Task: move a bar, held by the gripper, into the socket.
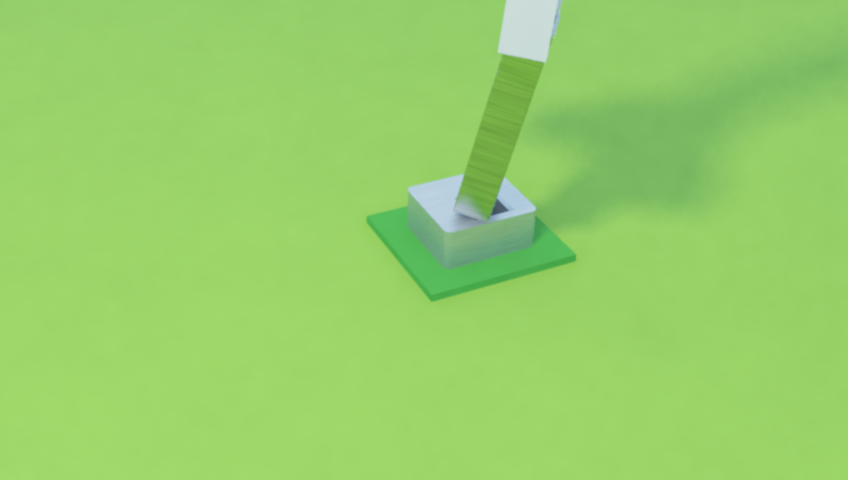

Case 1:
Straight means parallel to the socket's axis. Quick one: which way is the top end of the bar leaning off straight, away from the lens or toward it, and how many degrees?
Toward the lens, 8.5°

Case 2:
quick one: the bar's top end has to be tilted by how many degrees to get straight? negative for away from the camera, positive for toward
-8.5°

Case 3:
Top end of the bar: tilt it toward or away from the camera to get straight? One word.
away

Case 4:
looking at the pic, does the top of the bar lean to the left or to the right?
right

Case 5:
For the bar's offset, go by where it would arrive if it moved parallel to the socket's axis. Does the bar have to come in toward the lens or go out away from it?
out

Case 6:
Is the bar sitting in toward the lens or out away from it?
in

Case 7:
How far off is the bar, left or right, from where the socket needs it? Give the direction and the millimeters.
5 mm left

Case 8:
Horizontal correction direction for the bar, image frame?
right
